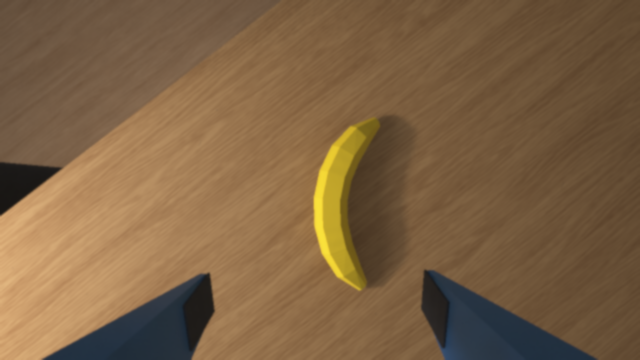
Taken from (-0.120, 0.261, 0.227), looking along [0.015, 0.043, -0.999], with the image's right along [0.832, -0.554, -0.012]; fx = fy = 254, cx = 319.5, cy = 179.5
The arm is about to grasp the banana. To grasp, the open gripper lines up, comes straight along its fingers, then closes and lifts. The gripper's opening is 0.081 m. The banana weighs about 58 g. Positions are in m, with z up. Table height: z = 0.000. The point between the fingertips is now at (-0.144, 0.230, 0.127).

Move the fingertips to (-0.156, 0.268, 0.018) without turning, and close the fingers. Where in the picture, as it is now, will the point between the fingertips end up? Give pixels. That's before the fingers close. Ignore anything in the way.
(282, 207)

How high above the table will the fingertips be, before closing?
0.018 m

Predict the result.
A finger hits the banana on the way in.

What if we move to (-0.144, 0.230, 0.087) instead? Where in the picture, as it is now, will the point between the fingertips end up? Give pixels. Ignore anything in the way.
(318, 262)

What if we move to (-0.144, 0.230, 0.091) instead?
(318, 263)

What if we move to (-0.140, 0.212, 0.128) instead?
(352, 326)
